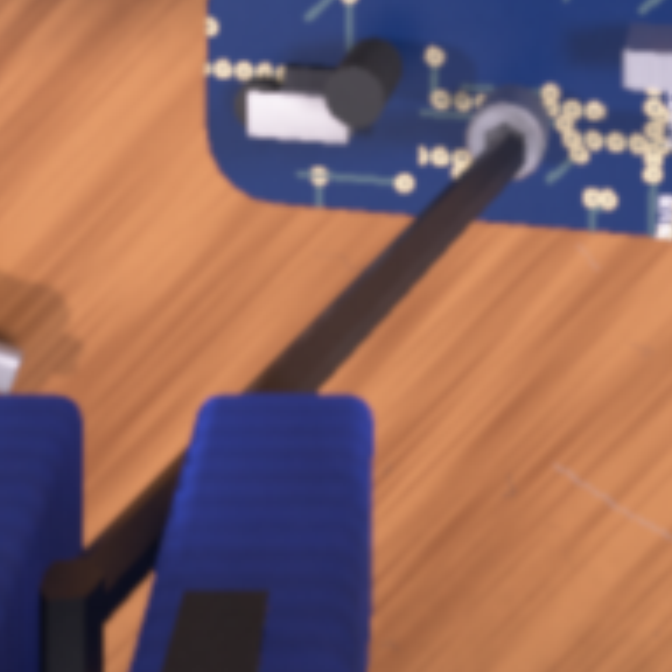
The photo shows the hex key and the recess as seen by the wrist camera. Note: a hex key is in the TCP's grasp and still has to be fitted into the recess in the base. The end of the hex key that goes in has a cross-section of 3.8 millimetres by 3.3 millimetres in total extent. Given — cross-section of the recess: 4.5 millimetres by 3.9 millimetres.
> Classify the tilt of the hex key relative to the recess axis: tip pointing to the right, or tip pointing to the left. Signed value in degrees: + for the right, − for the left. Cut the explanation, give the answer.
11.6
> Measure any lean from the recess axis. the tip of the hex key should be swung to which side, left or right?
left
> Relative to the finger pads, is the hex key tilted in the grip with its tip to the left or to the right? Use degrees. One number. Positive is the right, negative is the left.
22.4
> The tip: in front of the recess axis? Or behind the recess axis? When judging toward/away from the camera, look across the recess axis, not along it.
In front
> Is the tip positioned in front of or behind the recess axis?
In front
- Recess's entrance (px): (504, 143)
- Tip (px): (510, 151)
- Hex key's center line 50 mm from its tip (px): (250, 422)
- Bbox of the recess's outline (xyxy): [484, 122, 524, 165]
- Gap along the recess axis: 2.9 mm
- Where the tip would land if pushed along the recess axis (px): (515, 139)
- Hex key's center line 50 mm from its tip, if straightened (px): (398, 461)
